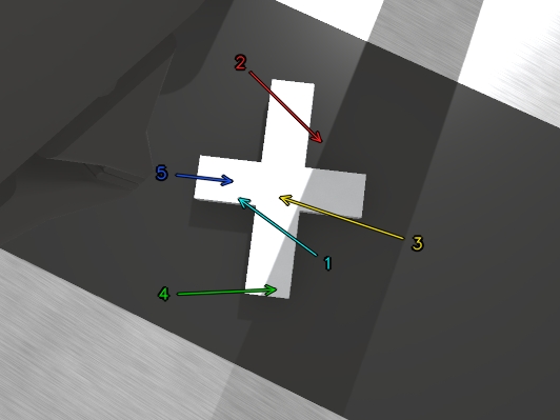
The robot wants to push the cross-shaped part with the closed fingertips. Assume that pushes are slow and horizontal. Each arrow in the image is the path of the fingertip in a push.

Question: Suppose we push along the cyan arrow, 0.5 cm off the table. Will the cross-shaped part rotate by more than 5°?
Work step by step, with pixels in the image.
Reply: The push goes from (316, 255) to (239, 199).
In the image, it goes mostly left.
The center of mass is at (280, 187).
The push's line passes below the center of mass.
Pushing left, below the center of mass, turns it clockwise.
Answer: Yes
